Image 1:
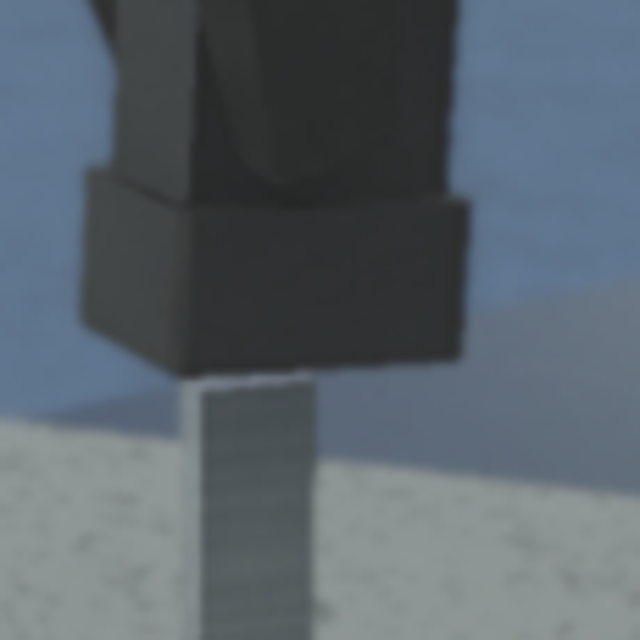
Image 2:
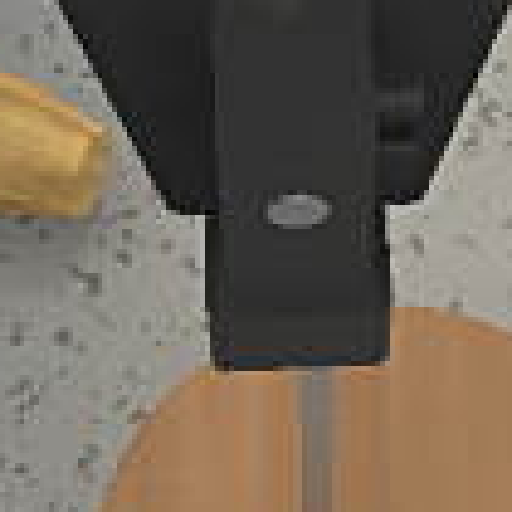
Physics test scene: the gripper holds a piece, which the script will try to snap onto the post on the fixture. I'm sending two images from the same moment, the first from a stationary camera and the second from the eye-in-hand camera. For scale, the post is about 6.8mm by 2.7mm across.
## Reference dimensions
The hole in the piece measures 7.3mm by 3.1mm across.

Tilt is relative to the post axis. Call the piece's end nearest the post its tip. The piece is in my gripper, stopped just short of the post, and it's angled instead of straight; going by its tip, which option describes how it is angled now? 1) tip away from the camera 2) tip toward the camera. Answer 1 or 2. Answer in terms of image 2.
1
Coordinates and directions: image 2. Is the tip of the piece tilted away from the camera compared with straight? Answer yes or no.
yes
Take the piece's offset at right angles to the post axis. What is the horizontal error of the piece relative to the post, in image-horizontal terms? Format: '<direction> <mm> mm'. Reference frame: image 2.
left 1.6 mm
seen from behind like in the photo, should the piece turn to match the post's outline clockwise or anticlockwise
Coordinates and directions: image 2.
clockwise
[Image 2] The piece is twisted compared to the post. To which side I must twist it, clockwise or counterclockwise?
Clockwise
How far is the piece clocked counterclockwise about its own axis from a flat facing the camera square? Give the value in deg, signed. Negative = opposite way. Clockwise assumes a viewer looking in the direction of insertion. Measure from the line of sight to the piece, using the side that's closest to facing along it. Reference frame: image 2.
1.4
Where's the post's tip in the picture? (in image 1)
(249, 378)
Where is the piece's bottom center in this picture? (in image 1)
(269, 344)
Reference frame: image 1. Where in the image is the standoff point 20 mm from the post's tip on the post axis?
(253, 17)
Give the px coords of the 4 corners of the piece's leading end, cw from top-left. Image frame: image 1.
(71, 324), (357, 309), (470, 364), (173, 382)
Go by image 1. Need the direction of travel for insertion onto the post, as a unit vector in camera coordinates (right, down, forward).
[-0.02, 0.97, 0.25]
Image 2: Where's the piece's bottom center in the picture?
(296, 266)
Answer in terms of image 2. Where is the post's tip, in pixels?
(316, 276)
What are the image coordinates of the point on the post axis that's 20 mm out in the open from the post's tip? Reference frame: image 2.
(316, 131)
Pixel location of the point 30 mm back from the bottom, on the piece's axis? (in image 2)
(291, 49)
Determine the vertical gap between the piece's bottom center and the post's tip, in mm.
2.3 mm
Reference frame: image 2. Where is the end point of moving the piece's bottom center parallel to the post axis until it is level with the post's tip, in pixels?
(296, 281)
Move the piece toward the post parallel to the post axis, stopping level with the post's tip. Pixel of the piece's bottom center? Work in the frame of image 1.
(268, 384)
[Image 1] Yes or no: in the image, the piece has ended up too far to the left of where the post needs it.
No
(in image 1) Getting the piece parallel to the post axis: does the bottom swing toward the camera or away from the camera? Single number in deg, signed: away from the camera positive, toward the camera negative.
1.1
